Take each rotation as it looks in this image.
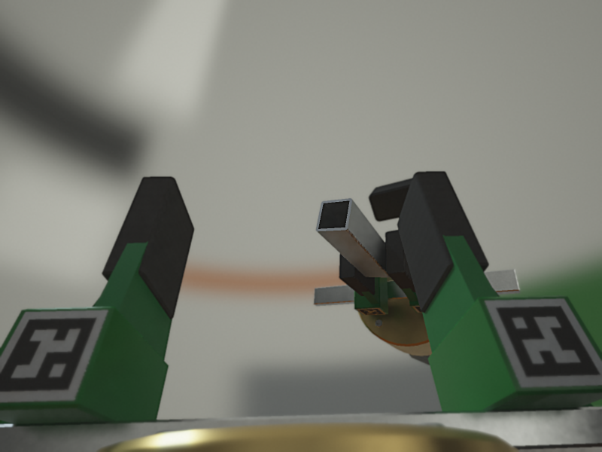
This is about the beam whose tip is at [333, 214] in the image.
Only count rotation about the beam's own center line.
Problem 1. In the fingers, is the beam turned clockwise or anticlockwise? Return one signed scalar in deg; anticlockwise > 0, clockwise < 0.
-7.7
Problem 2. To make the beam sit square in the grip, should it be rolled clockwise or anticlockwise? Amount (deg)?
7.7° anticlockwise
